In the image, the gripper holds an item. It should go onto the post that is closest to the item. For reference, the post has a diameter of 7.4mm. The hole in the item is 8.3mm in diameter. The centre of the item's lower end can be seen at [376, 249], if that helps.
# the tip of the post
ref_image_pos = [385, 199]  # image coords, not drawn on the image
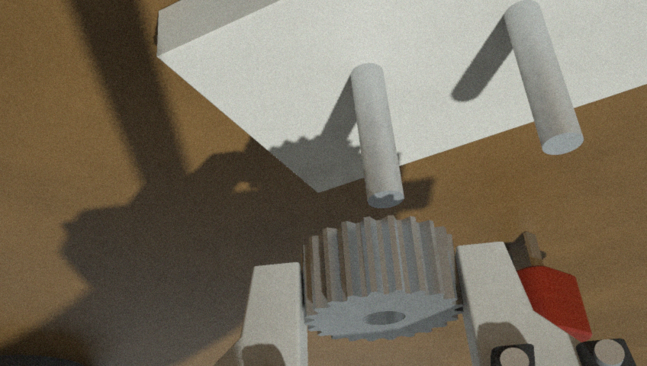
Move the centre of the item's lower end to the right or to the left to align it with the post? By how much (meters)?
0.0033 m right
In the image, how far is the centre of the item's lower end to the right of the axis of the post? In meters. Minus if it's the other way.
-0.0033
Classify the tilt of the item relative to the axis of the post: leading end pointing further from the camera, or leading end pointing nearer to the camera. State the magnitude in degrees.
1° nearer
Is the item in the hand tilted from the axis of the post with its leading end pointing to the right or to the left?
Right
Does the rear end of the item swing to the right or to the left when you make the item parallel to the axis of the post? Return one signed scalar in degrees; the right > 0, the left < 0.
+2
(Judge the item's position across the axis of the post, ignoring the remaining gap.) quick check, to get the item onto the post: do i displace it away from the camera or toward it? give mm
toward the camera, 4.5 mm
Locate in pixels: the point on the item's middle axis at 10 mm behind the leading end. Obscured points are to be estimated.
[381, 296]
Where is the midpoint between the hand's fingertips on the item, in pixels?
[378, 270]
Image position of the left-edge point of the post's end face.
[367, 202]
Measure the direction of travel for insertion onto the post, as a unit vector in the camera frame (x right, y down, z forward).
[-0.09, -0.86, 0.50]
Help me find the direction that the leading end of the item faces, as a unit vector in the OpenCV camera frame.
[-0.06, -0.87, 0.49]
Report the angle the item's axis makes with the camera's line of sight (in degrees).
67
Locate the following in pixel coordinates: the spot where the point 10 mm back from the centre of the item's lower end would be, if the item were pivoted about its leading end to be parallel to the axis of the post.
[382, 296]
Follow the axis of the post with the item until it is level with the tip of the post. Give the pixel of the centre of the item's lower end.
[371, 211]
